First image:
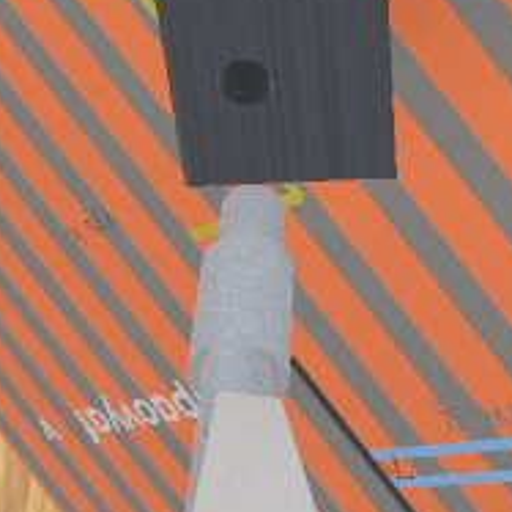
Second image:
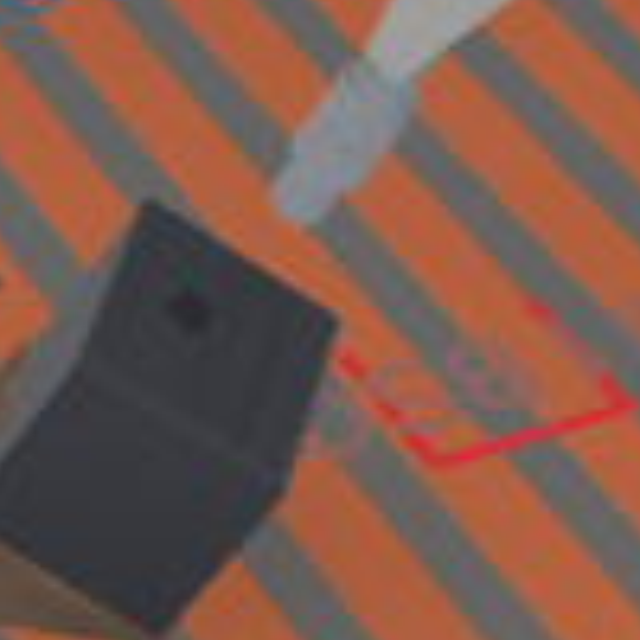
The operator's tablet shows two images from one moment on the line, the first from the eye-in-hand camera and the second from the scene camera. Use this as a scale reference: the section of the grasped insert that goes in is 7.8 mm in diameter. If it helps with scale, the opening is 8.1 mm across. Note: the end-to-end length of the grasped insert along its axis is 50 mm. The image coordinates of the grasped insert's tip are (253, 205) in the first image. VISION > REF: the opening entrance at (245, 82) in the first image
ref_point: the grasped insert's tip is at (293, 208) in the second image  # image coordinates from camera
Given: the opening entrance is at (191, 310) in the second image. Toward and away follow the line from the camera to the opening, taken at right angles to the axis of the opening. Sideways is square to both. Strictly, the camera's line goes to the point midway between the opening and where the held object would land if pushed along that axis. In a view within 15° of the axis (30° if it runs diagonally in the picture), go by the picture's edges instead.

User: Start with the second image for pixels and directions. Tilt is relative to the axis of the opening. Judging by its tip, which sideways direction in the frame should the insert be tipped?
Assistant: Left
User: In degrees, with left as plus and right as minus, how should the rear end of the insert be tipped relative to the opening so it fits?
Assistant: -2°
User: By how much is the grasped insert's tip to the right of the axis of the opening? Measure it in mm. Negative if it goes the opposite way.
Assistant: 2
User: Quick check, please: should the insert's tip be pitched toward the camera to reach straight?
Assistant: Yes
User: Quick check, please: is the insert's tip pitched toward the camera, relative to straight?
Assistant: No
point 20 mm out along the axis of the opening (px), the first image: (239, 182)
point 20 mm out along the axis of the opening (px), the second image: (268, 215)
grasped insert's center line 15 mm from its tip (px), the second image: (349, 131)
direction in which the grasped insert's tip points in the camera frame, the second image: [-0.46, 0.64, 0.62]
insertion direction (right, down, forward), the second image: [-0.50, 0.63, 0.60]
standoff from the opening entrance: 23 mm
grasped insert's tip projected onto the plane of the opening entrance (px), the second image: (202, 320)
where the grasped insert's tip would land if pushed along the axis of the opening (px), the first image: (258, 84)
